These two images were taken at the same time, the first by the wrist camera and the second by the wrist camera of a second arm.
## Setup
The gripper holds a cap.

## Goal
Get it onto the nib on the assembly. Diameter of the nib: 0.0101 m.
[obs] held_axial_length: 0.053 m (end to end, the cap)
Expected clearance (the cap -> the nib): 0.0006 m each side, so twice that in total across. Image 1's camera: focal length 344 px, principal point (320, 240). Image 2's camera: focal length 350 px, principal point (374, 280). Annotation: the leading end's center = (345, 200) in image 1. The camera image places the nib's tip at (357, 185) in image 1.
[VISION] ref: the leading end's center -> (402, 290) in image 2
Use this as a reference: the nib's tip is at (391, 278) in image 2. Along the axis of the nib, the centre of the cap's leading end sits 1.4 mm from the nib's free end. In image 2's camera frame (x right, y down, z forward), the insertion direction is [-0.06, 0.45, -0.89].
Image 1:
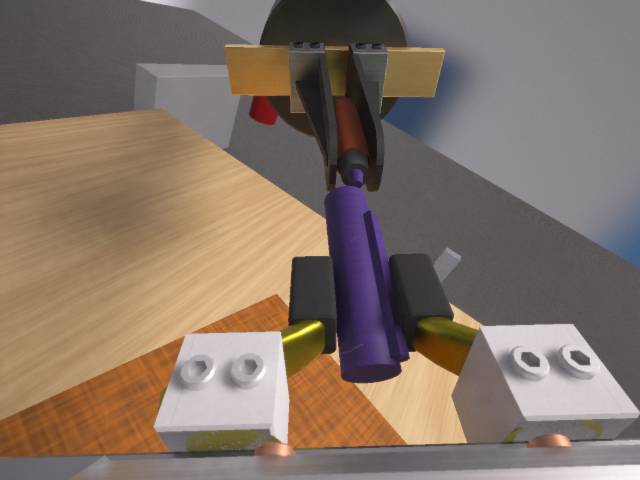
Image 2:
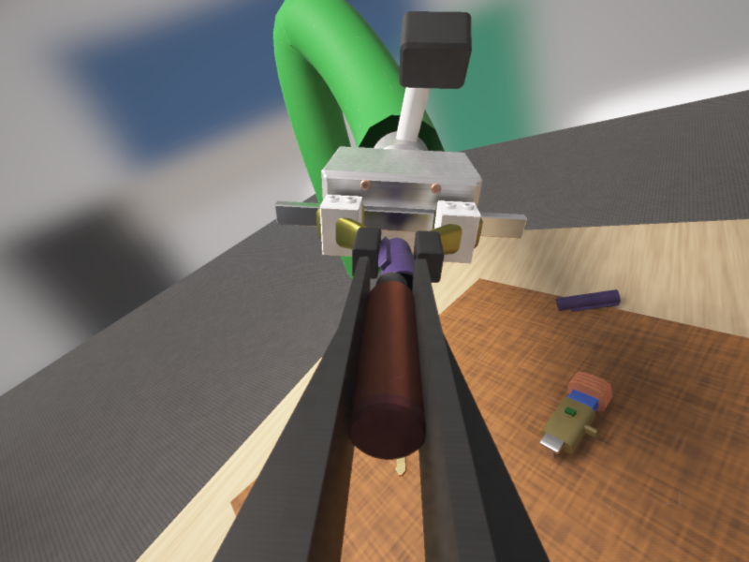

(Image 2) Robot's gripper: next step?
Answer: Swing the cap's rear end 2° right and 9° towards the camera, pivoting on its leading end. Move the cap 3.4 mm left and 5.0 mm towards the camera. Then push it straight on.
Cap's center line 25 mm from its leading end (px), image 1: (355, 266)
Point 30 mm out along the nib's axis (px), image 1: (371, 253)
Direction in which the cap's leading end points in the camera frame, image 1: [-0.06, -0.78, 0.62]
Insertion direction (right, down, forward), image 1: [-0.03, -0.67, 0.74]
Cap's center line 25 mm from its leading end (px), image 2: (399, 268)
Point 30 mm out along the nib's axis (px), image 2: (392, 243)
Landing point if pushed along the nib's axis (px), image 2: (402, 292)
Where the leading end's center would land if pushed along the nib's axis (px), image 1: (344, 198)
